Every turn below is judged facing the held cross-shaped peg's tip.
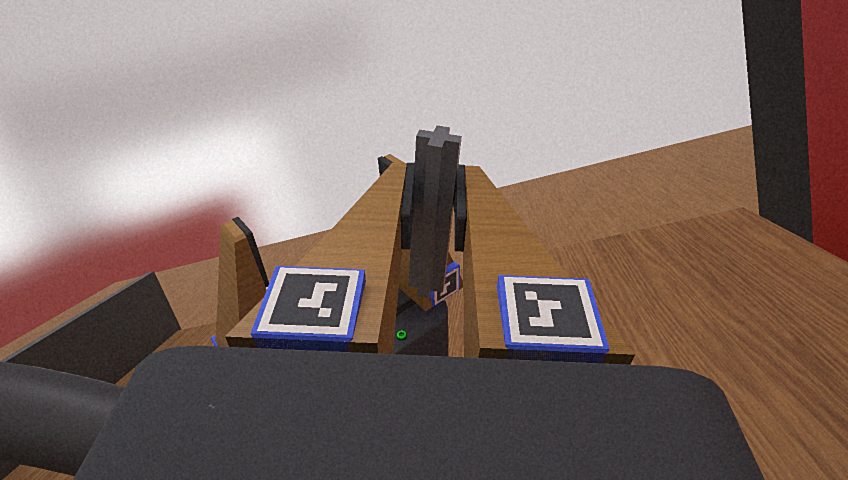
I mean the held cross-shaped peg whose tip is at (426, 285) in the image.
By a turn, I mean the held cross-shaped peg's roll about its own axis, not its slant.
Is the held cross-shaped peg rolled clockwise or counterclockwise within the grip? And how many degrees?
11° counterclockwise
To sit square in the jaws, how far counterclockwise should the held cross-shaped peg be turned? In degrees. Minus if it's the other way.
-11
